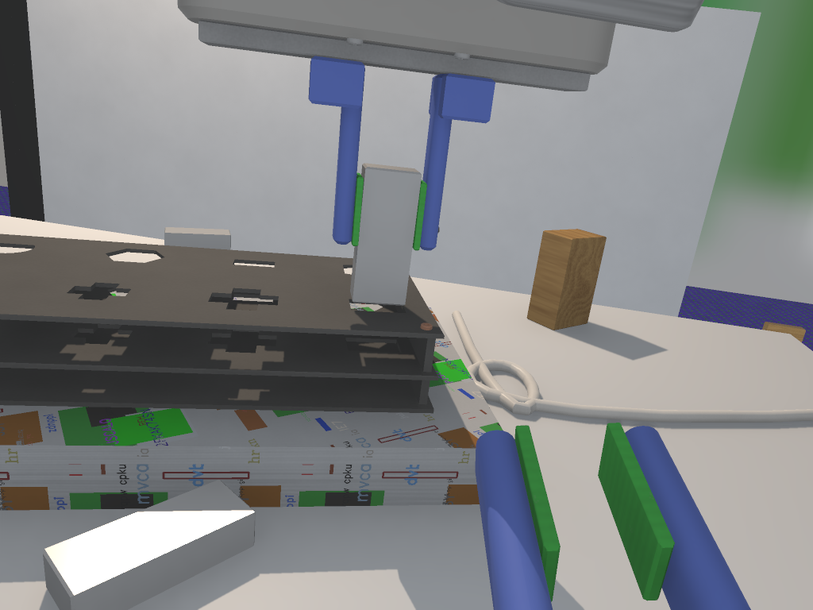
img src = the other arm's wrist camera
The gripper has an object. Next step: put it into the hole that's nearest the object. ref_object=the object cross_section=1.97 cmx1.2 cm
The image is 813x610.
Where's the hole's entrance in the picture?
[377, 306]
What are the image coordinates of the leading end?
[377, 299]
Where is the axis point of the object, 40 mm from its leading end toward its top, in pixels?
[388, 194]
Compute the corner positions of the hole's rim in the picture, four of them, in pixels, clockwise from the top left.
[348, 299], [401, 302], [406, 313], [351, 310]
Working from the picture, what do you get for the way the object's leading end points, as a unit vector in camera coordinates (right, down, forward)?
[-0.13, 0.94, 0.33]
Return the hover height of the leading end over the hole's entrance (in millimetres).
3 mm
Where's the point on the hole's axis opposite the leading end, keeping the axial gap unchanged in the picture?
[377, 299]
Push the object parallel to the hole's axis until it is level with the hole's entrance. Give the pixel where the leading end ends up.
[376, 305]
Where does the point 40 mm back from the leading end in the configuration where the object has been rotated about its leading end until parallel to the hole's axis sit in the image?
[387, 193]
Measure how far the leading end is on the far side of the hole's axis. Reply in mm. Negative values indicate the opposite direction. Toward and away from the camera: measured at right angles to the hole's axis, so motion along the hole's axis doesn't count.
0
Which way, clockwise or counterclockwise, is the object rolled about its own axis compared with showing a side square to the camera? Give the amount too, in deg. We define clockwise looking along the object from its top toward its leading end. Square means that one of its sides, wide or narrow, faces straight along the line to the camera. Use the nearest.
counterclockwise, 9°
